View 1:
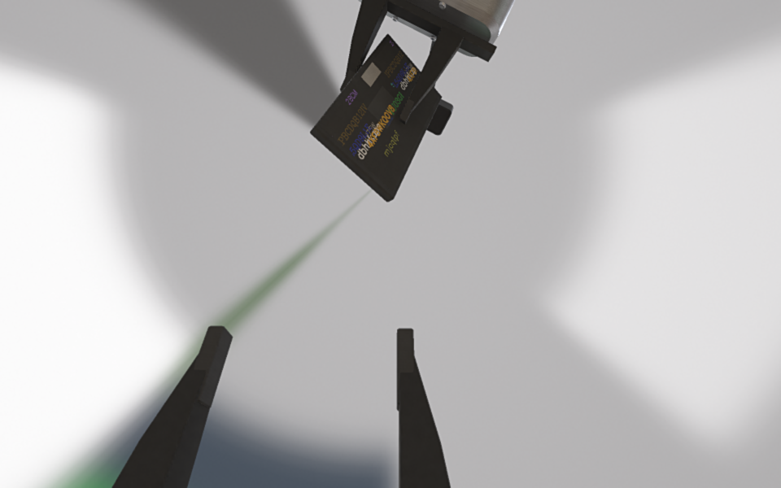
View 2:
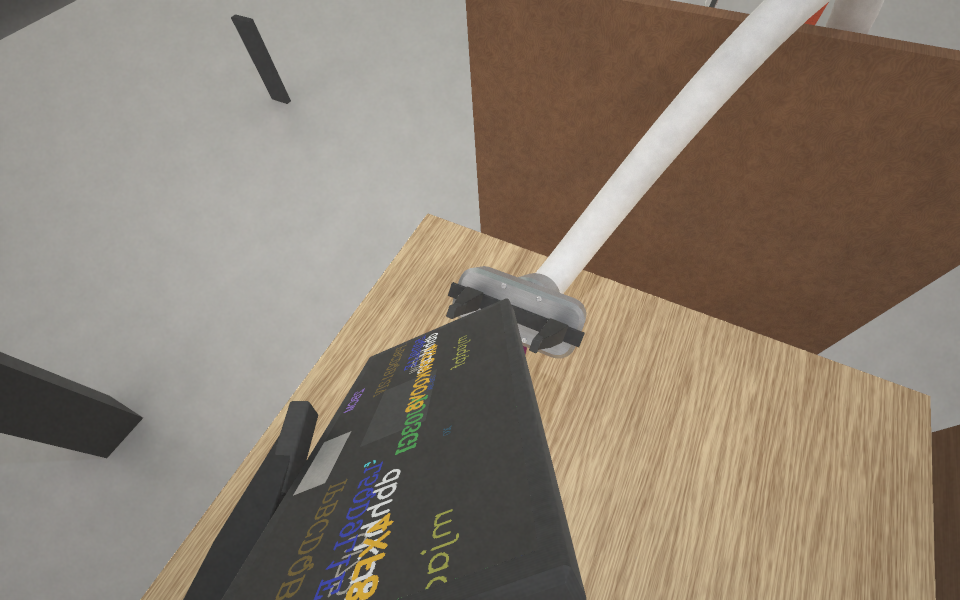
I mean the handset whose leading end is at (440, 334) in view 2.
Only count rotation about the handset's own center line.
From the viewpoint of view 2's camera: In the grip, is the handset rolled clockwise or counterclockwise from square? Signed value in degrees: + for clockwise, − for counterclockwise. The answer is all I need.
-25

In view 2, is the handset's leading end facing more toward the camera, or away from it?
away

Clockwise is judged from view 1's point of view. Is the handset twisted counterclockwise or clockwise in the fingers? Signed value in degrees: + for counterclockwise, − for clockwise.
-25

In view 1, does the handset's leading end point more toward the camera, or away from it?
toward
